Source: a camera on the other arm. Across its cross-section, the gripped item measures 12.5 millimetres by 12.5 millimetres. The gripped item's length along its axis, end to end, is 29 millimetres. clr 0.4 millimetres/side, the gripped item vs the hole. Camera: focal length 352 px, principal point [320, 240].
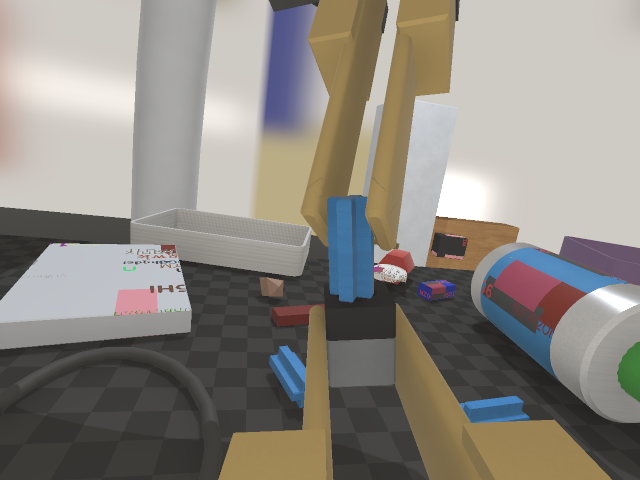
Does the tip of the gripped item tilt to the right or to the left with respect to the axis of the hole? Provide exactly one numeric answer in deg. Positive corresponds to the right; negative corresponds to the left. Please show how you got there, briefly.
Tip at [352, 294]
20 mm back along its center line: [350, 228]
If it were straight, that would be at [350, 228]
The difference has a component of 0.3 px to the right
At about 3.52 px/mm, that's 0.3 / 3.52 = 0.1 mm
Its rear end leans asin(0.1 / 20) = 0° that way
So: 0

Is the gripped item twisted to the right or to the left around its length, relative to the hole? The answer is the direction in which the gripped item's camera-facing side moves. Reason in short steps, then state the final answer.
Across its tip, its midline runs from [333, 292] to [371, 296]
Matched to the hole, that would run from [332, 295] to [371, 293]
So it's rolled about 21° to the left
So: left

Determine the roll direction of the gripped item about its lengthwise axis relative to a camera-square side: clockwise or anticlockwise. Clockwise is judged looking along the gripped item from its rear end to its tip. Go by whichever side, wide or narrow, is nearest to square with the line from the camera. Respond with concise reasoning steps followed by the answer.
Across its tip, its midline runs from [333, 292] to [371, 296]
Square to the camera, that would run from [332, 294] to [371, 294]
So it's rolled about 16° clockwise
So: clockwise

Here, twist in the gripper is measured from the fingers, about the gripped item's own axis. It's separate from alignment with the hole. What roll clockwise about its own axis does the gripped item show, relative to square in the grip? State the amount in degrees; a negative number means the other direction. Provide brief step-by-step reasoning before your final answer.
Across its tip, its midline runs from [333, 292] to [371, 296]
Square in the fingers, that would run from [333, 292] to [370, 296]
So it's rolled about 1° anticlockwise
So: -1

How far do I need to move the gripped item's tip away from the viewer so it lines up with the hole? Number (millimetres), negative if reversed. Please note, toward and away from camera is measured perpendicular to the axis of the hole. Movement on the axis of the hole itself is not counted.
7.7

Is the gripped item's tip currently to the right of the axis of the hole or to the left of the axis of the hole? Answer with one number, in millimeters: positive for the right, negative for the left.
-1.6

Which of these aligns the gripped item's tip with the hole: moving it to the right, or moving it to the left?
right

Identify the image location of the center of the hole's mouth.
[357, 293]

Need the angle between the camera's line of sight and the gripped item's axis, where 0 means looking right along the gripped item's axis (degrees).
68

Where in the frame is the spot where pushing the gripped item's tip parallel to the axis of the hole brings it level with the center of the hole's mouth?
[352, 303]

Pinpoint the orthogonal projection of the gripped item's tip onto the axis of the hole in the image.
[356, 285]
